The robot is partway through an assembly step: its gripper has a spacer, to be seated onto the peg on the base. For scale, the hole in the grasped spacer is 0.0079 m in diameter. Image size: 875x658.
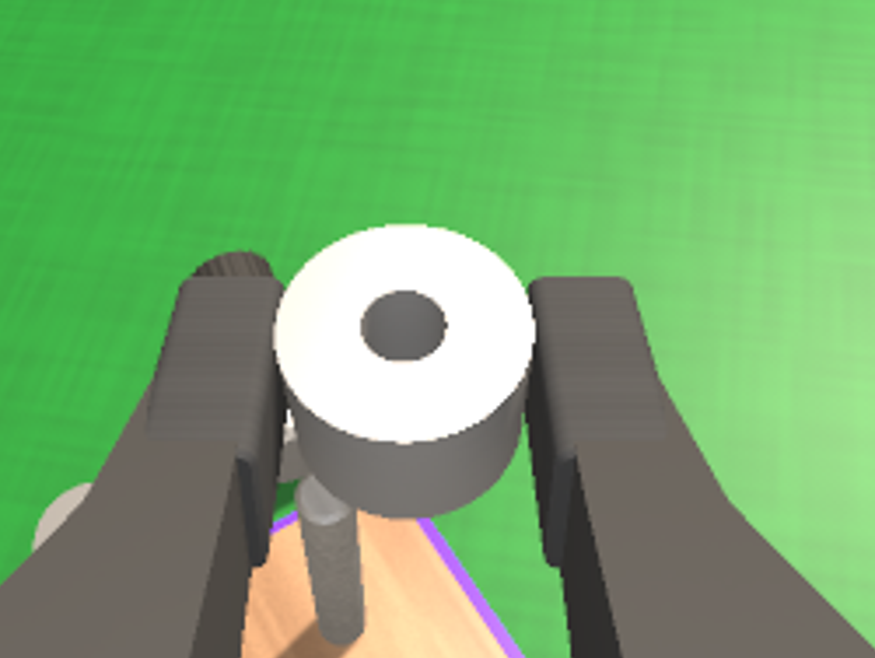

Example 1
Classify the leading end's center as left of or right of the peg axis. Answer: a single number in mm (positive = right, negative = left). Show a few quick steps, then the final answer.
Leading end at (408, 413), peg at (324, 493)
Gap along the axis ≈ 17.7 mm
Pushed straight on, it lands at (408, 491)
Its miss has a component of 83.4 px right
Scale that way ≈ 8.64 px/mm
Offset = 83.4 / 8.64 = 9.7 mm
Answer: +9.7

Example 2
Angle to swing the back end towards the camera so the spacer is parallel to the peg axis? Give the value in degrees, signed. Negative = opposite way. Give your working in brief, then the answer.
Leading end at (408, 413)
10 mm back along its center line: (405, 362)
If it were straight, that would be at (408, 359)
The difference has a component of 2.2 px closer to the camera
At about 8.81 px/mm, that's 2.2 / 8.81 = 0.2 mm
Its back end leans asin(0.2 / 10) = 1° that way, so its leading end points farther from the camera
Answer: -1
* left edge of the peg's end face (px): (300, 495)
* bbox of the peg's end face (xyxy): [300, 471, 348, 515]
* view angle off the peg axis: 27 deg
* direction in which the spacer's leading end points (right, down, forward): [0.03, 0.61, 0.80]
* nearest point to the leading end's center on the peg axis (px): (314, 415)
